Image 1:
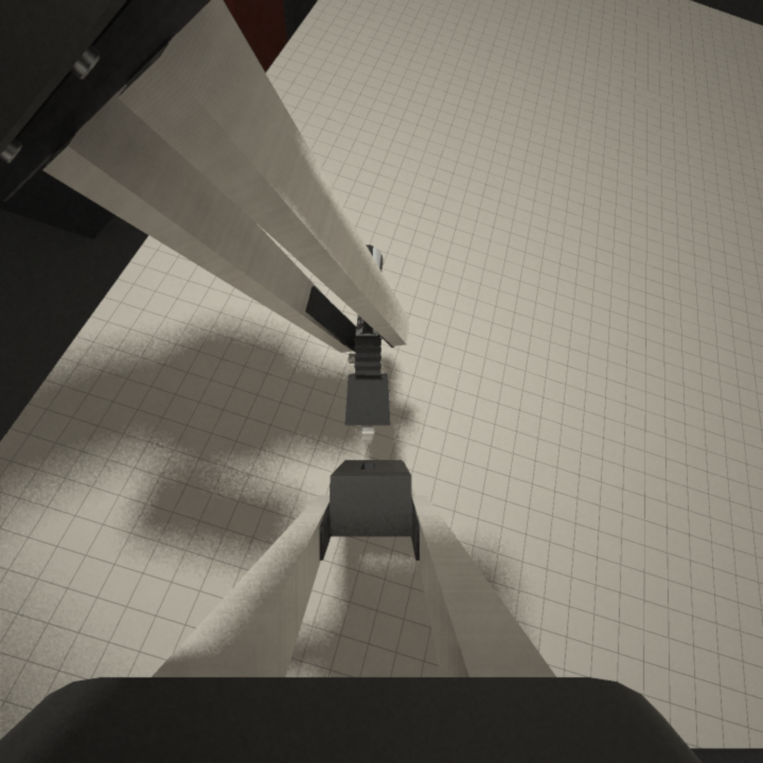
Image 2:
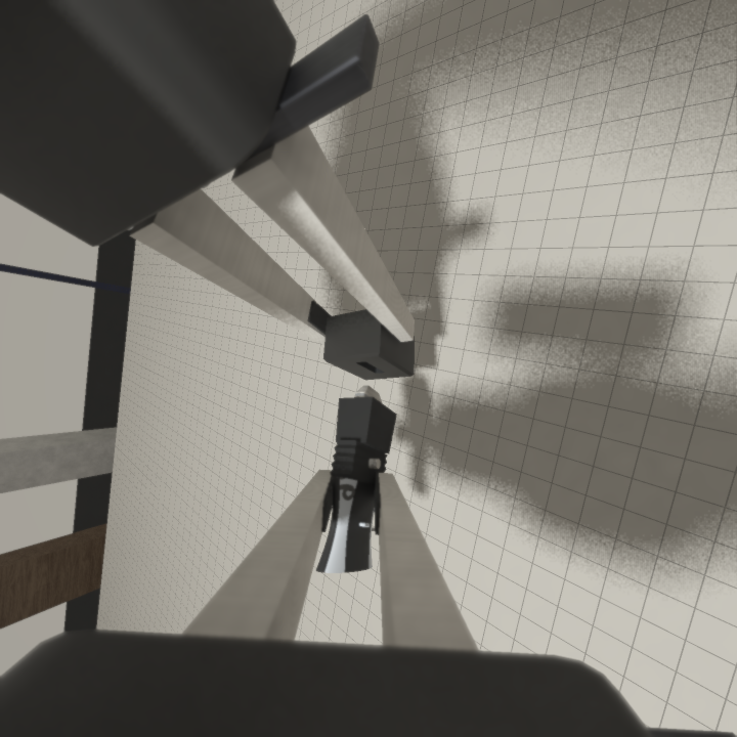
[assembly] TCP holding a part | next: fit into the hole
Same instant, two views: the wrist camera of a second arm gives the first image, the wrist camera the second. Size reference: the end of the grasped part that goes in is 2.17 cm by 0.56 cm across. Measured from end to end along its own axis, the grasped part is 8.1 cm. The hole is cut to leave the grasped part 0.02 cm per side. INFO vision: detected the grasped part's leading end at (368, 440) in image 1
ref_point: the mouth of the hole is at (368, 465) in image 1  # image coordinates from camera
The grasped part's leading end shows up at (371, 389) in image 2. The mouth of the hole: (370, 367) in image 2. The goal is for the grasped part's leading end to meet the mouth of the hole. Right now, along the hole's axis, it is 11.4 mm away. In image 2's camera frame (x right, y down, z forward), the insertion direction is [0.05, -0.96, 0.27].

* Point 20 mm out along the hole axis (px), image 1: (368, 421)
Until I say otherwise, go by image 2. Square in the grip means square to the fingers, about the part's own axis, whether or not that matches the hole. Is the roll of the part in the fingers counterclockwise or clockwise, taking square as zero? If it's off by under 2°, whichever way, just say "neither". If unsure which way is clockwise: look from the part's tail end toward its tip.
Counterclockwise
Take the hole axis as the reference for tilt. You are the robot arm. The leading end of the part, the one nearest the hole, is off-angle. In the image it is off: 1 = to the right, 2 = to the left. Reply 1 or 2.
1
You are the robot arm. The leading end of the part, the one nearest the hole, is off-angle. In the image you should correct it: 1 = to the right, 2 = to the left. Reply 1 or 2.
2
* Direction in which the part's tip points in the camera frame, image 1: [-0.01, 1.00, 0.04]
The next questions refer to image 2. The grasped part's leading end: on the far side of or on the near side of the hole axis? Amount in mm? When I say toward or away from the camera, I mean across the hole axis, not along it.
1.6 mm to the far side
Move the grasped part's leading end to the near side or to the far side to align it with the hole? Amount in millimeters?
1.6 mm to the near side
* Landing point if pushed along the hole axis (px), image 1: (368, 465)
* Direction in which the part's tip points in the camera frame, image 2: [0.13, -0.91, 0.39]
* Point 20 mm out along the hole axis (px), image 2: (368, 405)
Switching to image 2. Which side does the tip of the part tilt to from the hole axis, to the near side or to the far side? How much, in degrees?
8° to the far side
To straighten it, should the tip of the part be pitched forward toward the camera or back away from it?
The tip should be pitched forward toward the camera.
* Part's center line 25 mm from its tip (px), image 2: (364, 437)
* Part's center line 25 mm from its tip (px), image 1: (368, 385)
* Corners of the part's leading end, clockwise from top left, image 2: (362, 385), (368, 385), (379, 393), (374, 393)
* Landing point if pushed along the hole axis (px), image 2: (372, 368)
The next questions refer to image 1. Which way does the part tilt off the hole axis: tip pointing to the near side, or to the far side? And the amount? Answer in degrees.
9° to the far side
